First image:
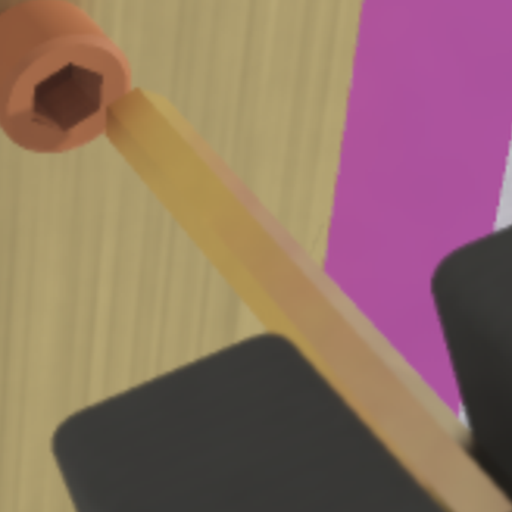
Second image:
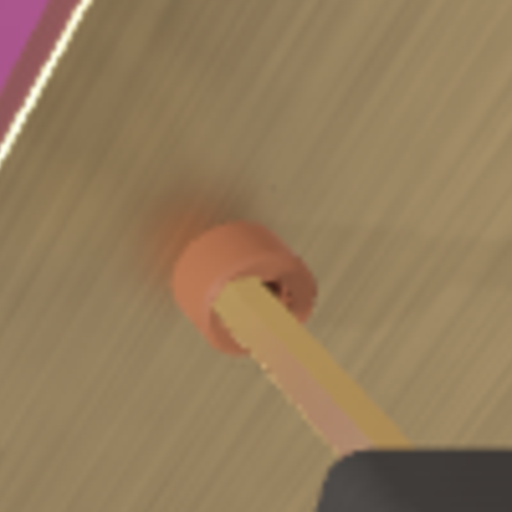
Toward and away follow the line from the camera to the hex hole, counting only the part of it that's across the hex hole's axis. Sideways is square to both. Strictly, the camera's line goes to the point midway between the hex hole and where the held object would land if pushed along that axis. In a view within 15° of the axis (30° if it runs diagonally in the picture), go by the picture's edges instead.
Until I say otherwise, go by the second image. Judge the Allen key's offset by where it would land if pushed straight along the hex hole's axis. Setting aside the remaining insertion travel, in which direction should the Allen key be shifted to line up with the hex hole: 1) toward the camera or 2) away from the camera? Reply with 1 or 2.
2

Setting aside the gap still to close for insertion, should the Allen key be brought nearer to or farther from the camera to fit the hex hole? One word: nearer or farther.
farther

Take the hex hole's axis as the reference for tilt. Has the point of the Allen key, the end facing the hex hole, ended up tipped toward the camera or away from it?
Toward the camera

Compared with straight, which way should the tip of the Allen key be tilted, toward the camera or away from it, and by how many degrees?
Away from the camera, 2°

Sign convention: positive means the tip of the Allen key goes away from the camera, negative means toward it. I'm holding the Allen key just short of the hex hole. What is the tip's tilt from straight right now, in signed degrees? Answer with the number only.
-2
